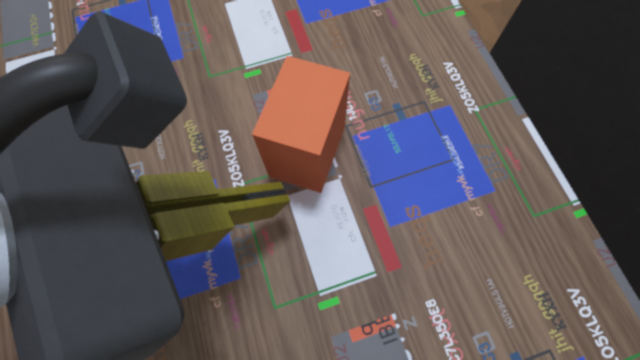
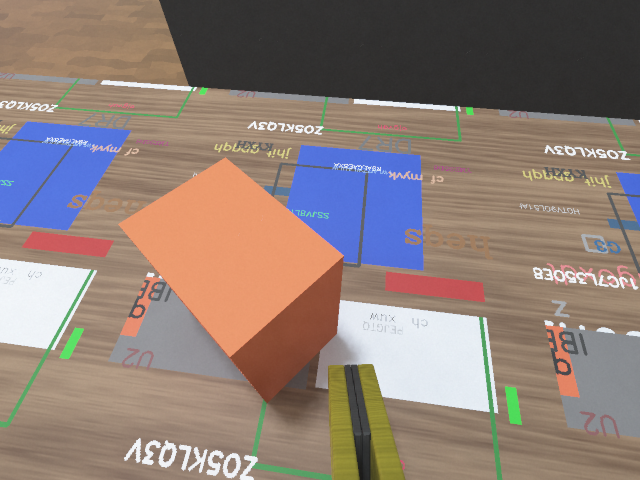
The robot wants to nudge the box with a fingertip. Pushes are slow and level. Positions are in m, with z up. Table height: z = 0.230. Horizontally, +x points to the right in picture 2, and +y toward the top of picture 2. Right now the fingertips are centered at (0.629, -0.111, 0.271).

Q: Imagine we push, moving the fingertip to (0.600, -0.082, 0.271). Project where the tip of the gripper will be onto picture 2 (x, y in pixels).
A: (275, 314)

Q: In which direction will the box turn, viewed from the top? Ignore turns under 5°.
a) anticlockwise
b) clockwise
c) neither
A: c
